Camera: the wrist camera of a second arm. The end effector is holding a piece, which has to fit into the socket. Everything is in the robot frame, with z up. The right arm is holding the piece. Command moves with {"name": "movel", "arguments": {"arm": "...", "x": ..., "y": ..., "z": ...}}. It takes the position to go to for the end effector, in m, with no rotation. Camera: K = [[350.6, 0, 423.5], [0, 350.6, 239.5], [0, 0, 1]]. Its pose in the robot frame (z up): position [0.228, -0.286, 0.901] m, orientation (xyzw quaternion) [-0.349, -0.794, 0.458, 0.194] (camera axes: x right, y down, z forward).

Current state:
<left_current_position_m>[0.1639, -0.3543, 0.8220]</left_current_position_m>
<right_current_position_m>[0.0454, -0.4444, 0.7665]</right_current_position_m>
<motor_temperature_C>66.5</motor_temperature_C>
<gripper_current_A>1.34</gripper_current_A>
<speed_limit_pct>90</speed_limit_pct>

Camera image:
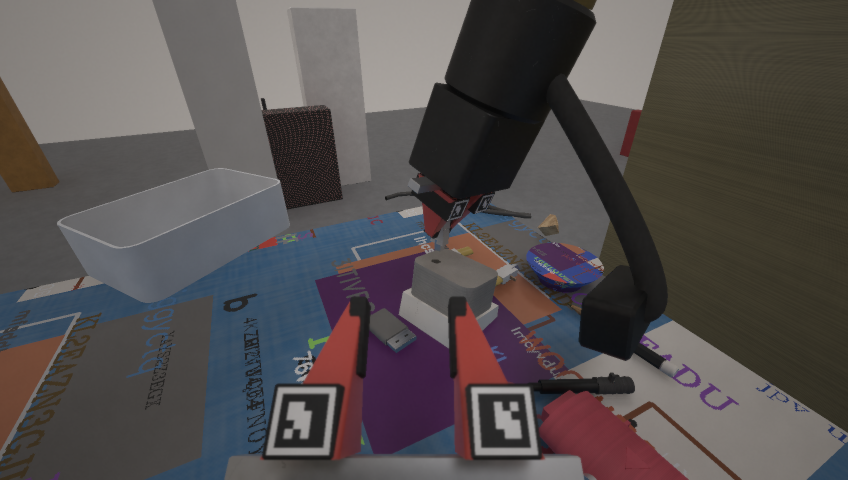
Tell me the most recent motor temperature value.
66.5 C

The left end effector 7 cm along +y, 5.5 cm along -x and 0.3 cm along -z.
{"name": "movel", "arguments": {"arm": "left", "x": 0.1089, "y": -0.2843, "z": 0.8190}}
